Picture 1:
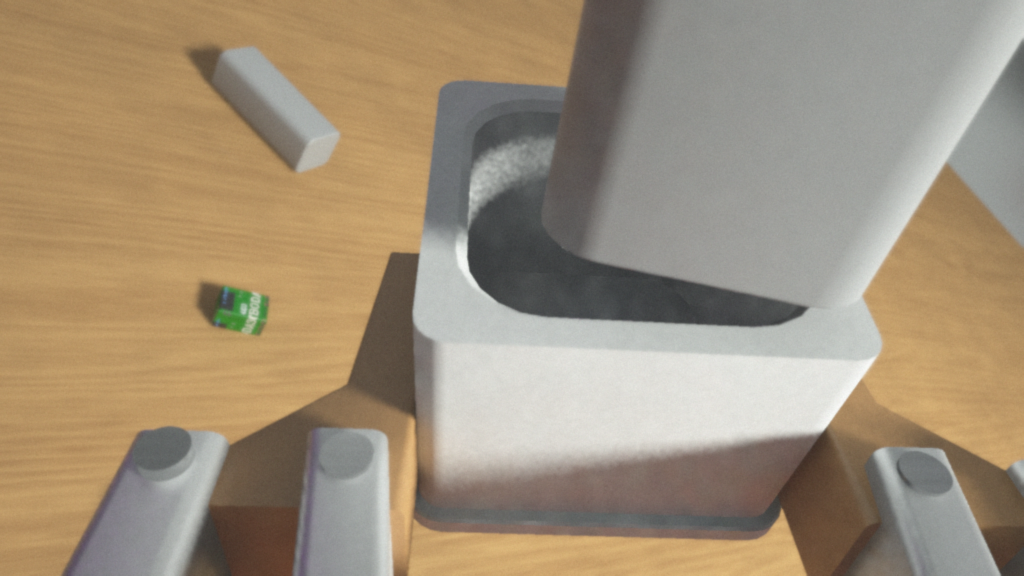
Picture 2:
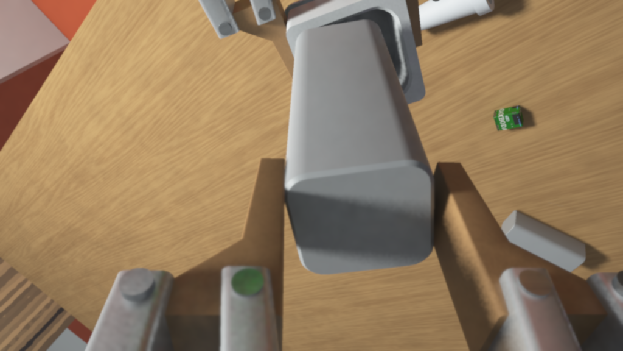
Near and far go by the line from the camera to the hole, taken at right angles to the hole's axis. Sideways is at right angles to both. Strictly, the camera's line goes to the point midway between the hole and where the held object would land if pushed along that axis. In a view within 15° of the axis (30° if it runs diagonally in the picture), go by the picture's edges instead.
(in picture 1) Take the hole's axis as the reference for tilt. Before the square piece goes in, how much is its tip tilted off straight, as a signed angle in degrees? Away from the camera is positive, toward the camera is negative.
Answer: -5.4°

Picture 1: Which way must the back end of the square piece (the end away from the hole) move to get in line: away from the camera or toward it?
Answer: Toward it

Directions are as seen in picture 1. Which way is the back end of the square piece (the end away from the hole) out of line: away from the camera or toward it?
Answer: Away from the camera

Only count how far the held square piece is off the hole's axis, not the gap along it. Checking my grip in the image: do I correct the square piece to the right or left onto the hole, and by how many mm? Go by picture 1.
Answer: Left, 6 mm

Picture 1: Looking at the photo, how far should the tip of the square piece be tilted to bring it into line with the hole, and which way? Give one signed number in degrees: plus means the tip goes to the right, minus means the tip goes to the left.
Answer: 1.8°

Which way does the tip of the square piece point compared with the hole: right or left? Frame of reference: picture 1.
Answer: Left

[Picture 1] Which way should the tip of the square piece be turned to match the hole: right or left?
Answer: Right

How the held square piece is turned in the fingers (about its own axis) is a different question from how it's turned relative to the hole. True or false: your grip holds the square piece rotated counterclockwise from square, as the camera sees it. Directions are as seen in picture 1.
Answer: True

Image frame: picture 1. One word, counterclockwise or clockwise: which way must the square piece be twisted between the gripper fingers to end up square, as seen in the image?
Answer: clockwise

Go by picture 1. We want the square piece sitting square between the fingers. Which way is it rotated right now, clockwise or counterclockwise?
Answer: Right now it's rotated counterclockwise, by 12.6°.

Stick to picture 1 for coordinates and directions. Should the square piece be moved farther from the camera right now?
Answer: Yes

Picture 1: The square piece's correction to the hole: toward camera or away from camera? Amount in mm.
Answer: Away from camera, 1 mm.

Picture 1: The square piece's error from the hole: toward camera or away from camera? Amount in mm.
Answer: Toward camera, 1 mm.

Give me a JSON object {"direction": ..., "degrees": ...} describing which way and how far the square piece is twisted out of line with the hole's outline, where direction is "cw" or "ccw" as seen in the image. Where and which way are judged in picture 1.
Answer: {"direction": "cw", "degrees": 9.9}
